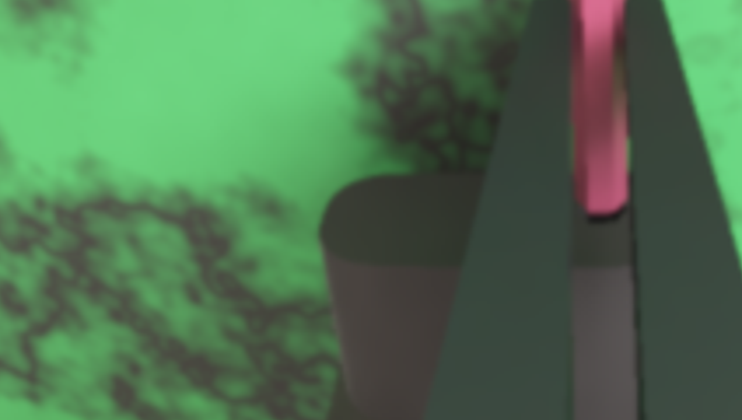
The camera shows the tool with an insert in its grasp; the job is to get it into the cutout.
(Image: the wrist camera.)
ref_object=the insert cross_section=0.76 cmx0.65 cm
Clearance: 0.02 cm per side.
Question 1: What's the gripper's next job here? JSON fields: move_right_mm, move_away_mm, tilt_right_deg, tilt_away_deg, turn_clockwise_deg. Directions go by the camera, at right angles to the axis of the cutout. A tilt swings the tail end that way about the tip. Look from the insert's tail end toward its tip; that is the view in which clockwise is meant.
{"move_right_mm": 0.0, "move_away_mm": 0.0, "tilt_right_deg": 0, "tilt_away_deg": 0, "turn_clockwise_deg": 0}
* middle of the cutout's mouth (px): [601, 209]
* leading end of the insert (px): [601, 198]
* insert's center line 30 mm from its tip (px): [597, 16]
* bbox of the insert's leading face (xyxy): [577, 185, 625, 211]
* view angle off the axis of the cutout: 55 degrees
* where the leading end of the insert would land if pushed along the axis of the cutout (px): [601, 209]
